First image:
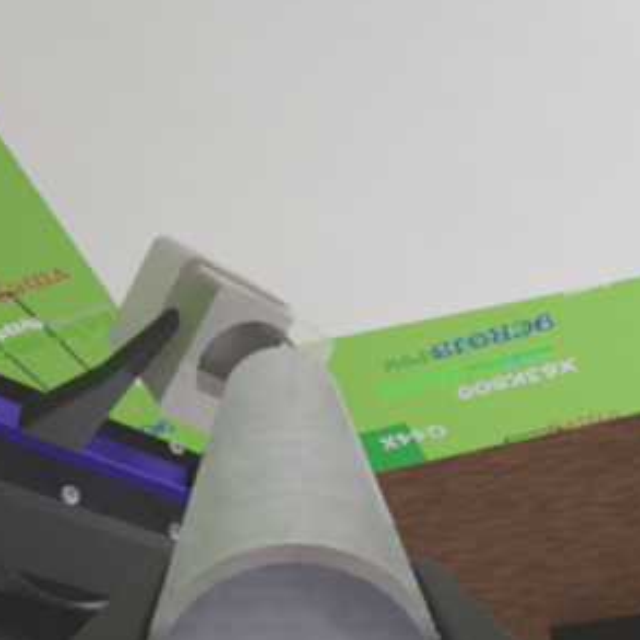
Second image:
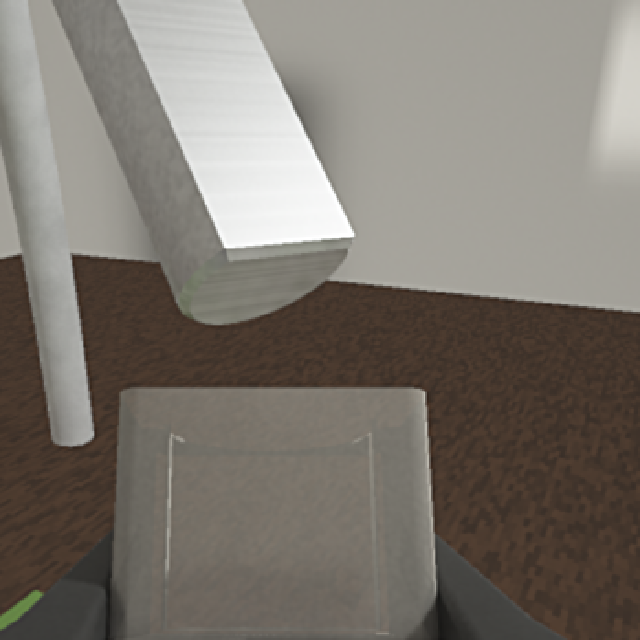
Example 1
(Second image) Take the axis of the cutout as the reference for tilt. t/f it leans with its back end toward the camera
true
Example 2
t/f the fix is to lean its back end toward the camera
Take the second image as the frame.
false
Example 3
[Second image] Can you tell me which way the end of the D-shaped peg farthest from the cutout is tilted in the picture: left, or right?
Left
